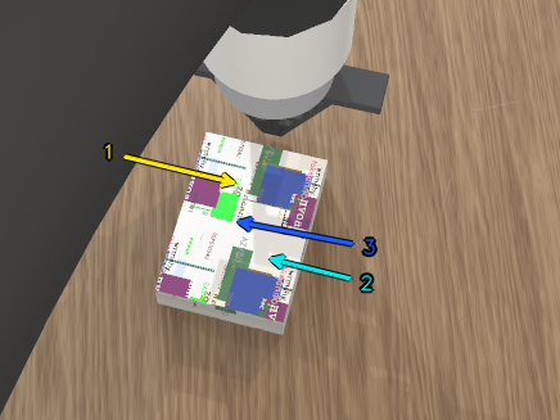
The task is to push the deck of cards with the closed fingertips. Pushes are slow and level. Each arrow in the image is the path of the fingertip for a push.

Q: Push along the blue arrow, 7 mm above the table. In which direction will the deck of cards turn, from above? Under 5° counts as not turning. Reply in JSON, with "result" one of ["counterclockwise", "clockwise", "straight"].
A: {"result": "counterclockwise"}
